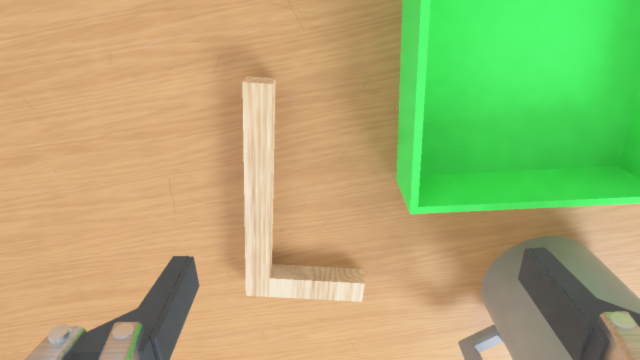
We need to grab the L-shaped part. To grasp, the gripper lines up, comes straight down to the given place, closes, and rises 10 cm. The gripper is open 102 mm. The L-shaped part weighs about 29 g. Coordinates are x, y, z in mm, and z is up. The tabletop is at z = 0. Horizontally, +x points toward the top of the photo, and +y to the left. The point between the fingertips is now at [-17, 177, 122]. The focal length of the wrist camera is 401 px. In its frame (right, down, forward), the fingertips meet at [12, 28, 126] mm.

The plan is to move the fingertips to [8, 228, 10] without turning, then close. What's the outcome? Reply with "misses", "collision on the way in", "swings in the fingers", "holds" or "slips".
holds

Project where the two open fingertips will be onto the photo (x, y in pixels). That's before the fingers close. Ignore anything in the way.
[154, 102] and [343, 97]

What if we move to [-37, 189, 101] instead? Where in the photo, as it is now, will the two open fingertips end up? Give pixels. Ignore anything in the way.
[188, 277] and [454, 271]

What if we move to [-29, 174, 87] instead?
[233, 239] and [484, 233]

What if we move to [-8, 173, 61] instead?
[241, 167] and [471, 161]

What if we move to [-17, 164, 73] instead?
[258, 197] and [499, 192]

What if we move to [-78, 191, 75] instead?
[212, 309] and [421, 305]

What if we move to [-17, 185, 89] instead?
[200, 217] and [462, 211]

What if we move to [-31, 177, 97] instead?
[219, 259] and [483, 253]
